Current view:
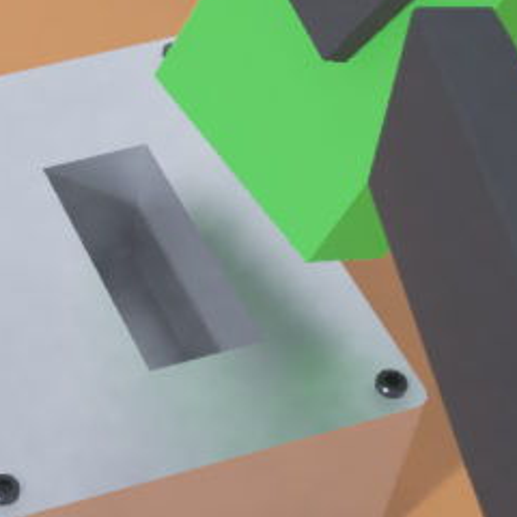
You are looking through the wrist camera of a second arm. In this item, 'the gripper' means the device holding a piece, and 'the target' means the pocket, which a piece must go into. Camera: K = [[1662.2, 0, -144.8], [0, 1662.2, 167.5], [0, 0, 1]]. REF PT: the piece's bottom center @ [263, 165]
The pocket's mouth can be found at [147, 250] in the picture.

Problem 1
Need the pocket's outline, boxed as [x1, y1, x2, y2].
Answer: [42, 143, 264, 371]

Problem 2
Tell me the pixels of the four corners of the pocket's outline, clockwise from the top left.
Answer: [42, 168], [146, 143], [264, 341], [149, 371]

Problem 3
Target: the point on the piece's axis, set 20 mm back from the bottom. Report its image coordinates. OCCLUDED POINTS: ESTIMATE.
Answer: [319, 83]

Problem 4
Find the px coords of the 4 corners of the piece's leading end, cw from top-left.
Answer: [155, 78], [225, 80], [377, 258], [306, 262]

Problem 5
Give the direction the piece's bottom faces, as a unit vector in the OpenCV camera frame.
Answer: [-0.37, 0.74, 0.56]

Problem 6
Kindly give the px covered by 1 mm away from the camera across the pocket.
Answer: 3.9

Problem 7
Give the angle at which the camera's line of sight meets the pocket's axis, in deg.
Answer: 42°

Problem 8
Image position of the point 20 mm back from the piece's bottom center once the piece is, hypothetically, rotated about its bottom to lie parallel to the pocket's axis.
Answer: [279, 87]

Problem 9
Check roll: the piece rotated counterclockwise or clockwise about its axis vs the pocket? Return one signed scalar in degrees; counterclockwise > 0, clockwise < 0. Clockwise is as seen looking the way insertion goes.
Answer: 9

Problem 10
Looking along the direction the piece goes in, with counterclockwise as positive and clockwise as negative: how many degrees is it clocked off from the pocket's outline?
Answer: 9°

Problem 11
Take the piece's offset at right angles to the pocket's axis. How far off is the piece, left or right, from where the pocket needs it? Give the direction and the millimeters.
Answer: 18.3 mm right

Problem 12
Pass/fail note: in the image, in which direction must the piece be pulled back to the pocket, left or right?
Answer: Left

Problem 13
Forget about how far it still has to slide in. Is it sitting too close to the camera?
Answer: No

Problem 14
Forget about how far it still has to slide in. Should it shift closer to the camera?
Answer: Yes

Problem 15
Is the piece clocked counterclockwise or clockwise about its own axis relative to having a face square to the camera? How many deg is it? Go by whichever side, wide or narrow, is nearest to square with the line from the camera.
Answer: Clockwise, 34°

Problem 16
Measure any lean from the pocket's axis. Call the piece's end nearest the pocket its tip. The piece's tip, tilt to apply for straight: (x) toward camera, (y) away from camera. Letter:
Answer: y

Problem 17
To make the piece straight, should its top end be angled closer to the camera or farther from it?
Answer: It should be angled closer to the camera.

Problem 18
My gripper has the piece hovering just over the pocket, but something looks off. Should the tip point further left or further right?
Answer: Further right.
